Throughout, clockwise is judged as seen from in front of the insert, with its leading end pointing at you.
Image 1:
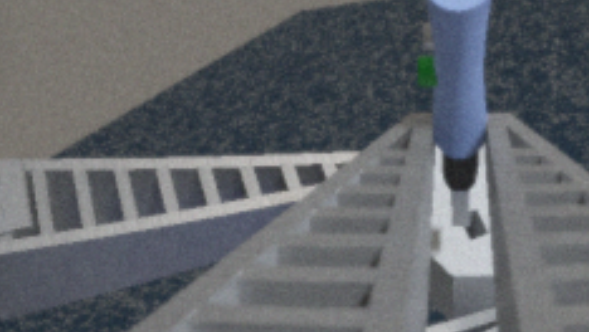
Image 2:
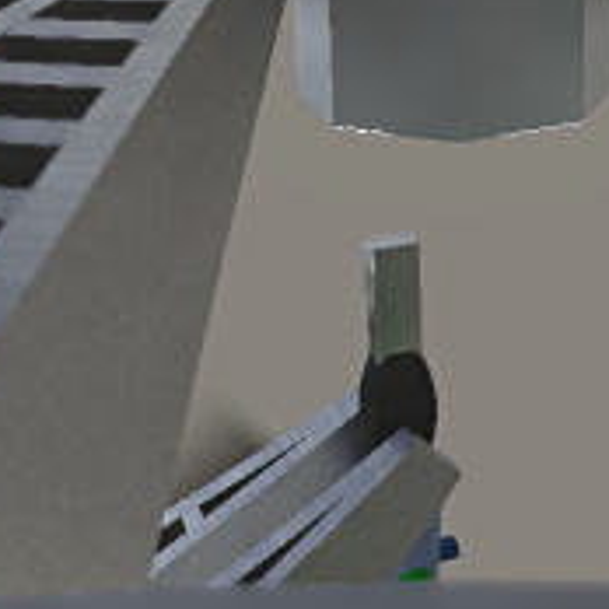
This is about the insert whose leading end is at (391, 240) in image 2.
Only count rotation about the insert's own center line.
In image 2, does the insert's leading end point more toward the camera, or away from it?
Toward

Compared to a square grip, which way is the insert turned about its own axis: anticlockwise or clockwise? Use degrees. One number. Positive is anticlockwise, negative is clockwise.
0.0
